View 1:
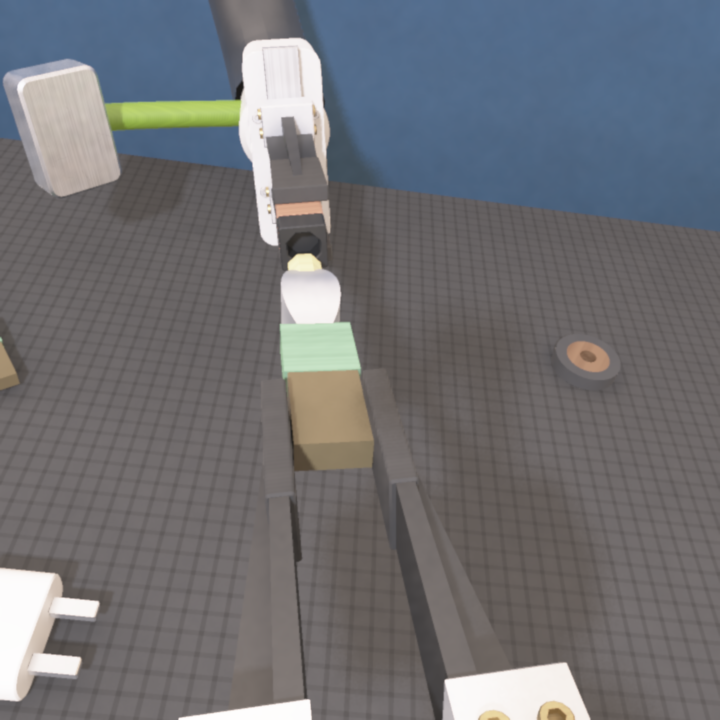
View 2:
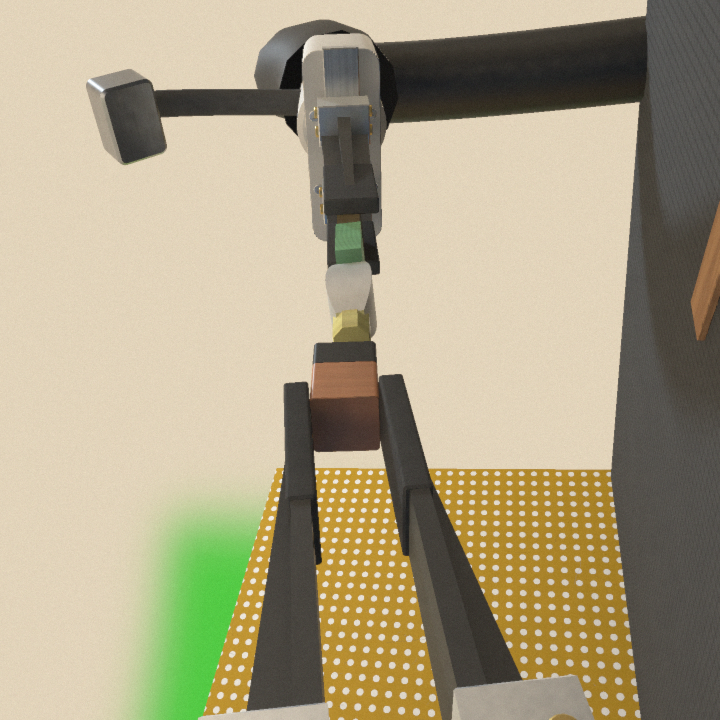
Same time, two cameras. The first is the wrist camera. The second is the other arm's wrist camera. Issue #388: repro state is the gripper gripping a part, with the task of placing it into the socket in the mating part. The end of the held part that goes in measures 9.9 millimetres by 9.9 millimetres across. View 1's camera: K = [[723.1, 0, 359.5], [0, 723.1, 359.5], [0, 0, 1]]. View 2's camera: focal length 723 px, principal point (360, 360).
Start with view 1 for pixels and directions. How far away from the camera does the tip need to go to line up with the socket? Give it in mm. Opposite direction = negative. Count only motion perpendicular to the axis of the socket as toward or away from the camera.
-1.5
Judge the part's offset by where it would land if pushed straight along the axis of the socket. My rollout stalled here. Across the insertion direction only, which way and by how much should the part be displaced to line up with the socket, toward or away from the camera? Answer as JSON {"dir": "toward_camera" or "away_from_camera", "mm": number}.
{"dir": "toward_camera", "mm": 1.5}
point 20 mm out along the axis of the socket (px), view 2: (346, 327)
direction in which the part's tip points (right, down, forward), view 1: [-0.14, -0.56, 0.81]
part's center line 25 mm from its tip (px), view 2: (351, 298)
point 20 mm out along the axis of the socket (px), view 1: (308, 277)
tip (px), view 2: (351, 342)
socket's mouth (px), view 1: (303, 248)
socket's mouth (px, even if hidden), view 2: (345, 367)
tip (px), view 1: (304, 267)
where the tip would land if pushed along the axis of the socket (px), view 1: (301, 252)
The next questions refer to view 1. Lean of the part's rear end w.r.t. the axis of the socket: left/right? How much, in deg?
0°
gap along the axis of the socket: 10.5 mm
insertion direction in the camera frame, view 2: [0.01, 0.54, -0.84]
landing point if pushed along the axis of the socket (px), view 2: (351, 364)
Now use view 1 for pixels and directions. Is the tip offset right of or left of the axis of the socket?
left
